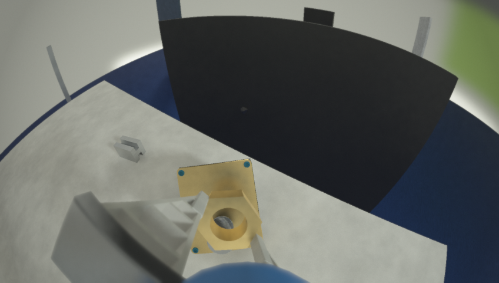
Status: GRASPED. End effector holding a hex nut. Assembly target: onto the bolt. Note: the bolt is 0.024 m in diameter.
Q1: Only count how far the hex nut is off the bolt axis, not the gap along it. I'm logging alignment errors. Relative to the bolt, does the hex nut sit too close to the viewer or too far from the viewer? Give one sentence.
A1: It sits too close to the viewer.

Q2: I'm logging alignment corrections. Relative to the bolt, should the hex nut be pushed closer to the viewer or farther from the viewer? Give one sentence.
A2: It should be pushed farther from the viewer.

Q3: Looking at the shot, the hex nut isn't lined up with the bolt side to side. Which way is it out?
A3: Right

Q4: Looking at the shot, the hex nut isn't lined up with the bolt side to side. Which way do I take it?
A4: Left

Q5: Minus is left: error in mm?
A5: 4.6 mm

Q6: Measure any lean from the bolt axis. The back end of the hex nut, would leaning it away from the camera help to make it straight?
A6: No

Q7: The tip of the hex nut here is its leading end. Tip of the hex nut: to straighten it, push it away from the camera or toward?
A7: Away

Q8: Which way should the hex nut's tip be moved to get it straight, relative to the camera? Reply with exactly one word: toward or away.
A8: away
